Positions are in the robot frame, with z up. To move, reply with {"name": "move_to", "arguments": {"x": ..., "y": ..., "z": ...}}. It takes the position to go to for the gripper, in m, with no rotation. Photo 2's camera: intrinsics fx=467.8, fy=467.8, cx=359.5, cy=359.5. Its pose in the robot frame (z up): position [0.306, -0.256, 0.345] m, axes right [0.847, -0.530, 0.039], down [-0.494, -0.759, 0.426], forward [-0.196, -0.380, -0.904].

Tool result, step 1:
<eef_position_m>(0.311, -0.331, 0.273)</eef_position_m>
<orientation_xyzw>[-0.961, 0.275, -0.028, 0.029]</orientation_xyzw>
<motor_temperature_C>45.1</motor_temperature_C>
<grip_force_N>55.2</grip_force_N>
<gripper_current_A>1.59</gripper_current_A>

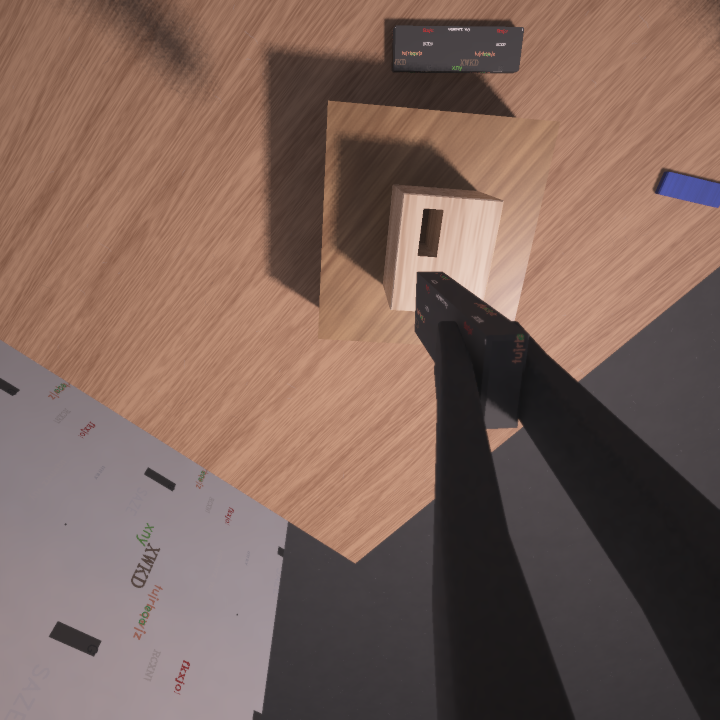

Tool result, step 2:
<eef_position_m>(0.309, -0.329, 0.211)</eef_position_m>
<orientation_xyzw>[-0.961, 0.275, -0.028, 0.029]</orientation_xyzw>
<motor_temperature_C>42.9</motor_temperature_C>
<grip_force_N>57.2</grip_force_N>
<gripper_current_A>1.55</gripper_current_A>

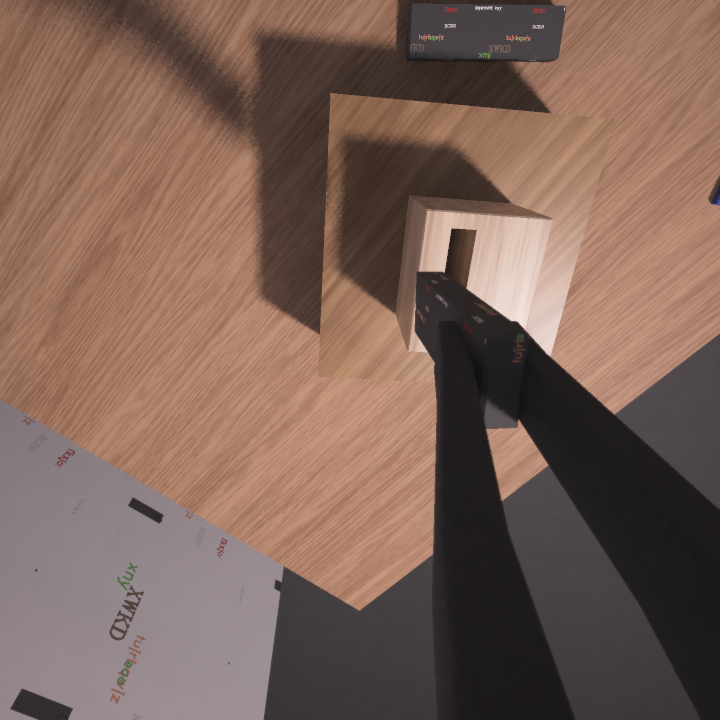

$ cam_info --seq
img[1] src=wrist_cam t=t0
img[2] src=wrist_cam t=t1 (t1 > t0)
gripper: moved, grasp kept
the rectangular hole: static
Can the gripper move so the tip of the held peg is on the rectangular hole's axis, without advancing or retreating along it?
{"name": "move_to", "arguments": {"x": 0.331, "y": -0.326, "z": 0.211}}
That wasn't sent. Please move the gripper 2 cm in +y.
{"name": "move_to", "arguments": {"x": 0.309, "y": -0.309, "z": 0.211}}
